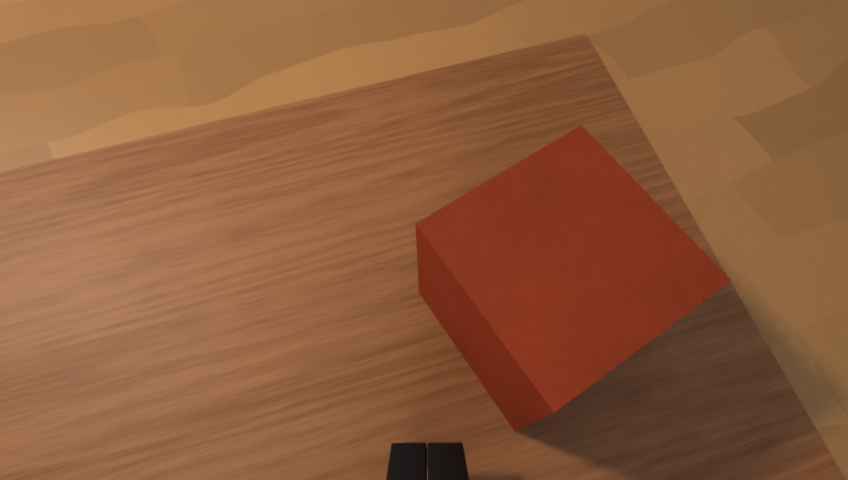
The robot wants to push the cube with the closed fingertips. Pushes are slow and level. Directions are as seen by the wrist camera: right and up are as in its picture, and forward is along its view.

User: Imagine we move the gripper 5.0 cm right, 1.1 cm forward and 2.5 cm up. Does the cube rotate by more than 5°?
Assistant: Yes.
